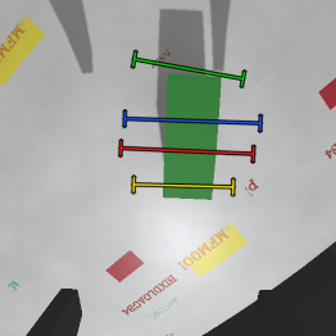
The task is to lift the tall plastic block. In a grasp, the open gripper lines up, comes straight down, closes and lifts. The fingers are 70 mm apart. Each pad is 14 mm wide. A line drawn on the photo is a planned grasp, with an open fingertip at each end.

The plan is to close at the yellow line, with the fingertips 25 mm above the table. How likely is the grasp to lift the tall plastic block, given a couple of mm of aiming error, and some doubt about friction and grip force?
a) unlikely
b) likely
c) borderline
b
